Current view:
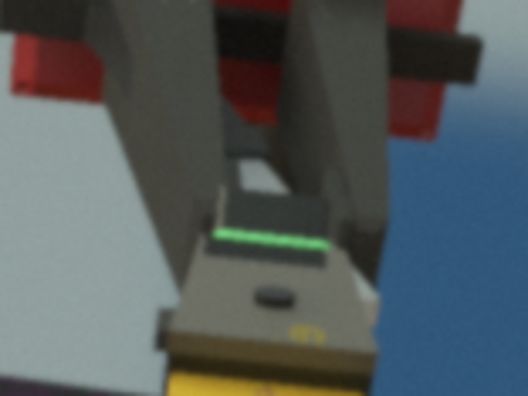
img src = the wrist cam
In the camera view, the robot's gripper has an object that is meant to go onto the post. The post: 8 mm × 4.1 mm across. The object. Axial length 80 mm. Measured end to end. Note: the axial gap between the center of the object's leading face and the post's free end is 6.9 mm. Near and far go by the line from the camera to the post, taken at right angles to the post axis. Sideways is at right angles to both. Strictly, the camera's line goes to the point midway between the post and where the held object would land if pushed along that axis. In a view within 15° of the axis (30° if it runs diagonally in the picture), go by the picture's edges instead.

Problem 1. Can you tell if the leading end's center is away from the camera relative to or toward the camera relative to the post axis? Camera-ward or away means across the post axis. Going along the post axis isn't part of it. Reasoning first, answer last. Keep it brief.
Leading end at [268, 224], post at [348, 313]
Gap along the axis ≈ 6.9 mm
Pushed straight on, it lands at [249, 200]
Its miss has a component of 150.1 px toward the camera
Scale that way ≈ 6.76 px/mm
Offset = 150.1 / 6.76 = 22.2 mm
So: toward
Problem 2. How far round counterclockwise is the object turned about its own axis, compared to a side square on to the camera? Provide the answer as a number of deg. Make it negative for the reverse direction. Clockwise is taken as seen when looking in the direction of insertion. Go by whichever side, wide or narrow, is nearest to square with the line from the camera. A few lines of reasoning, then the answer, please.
Across its leading end, its midline runs from [214, 218] to [322, 230]
Square to the camera, that would run from [213, 222] to [323, 225]
So it's rolled about 6° clockwise
So: -6
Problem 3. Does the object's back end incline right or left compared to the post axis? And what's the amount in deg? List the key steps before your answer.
Leading end at [268, 224]
30 mm back along its center line: [264, 367]
If it were straight, that would be at [367, 349]
The difference has a component of 91.6 px left
At about 10.06 px/mm, that's 91.6 / 10.06 = 9.1 mm
Its back end leans asin(9.1 / 30) = 18° that way, so its leading end points right
So: 18° left
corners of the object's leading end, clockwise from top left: [218, 184], [328, 197], [317, 263], [210, 251]
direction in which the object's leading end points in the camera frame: [0.03, -0.50, 0.86]
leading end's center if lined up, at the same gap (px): [369, 339]
